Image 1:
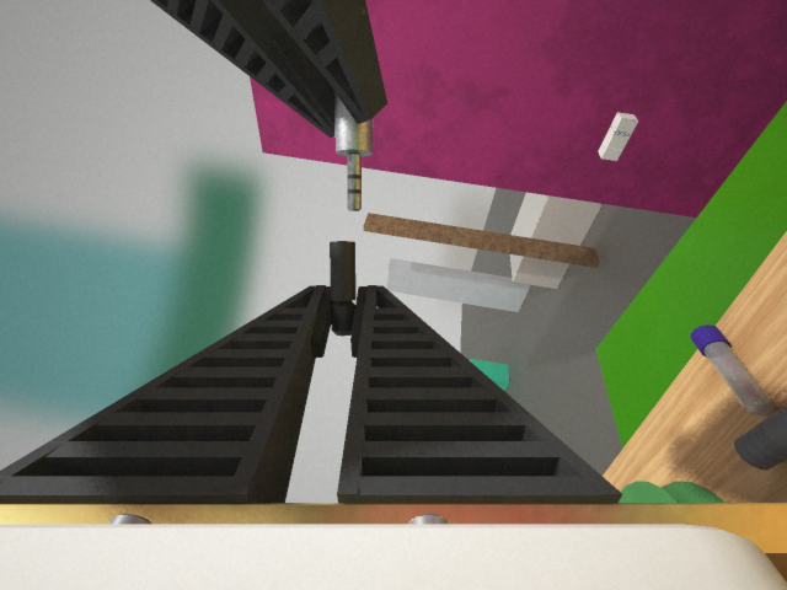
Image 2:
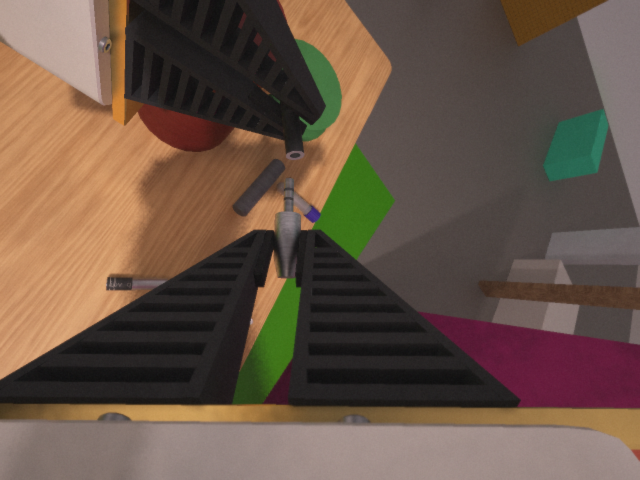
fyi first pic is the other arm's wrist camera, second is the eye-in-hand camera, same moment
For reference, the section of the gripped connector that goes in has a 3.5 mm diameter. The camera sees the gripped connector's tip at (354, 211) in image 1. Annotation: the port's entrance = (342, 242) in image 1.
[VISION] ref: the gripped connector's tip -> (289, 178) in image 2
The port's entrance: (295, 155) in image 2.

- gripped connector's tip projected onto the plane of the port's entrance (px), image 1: (354, 241)
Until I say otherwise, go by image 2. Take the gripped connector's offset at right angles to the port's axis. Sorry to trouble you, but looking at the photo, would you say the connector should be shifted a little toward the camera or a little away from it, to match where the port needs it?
toward
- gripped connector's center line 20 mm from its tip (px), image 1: (354, 127)
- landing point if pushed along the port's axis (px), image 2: (287, 158)
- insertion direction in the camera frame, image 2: [-0.13, -0.97, 0.20]
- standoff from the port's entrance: 8 mm
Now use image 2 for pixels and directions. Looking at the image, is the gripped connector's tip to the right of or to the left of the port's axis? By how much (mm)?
left, 3 mm
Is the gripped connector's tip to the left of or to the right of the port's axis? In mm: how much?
left, 3 mm
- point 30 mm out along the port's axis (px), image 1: (340, 124)
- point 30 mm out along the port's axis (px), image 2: (304, 236)
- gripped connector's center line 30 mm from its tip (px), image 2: (286, 260)
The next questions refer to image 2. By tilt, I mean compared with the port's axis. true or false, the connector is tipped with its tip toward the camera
false
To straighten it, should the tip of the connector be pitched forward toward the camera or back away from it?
The tip should be pitched forward toward the camera.
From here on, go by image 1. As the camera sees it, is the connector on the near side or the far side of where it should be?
the near side
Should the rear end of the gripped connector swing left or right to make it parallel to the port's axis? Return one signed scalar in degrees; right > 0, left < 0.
-1
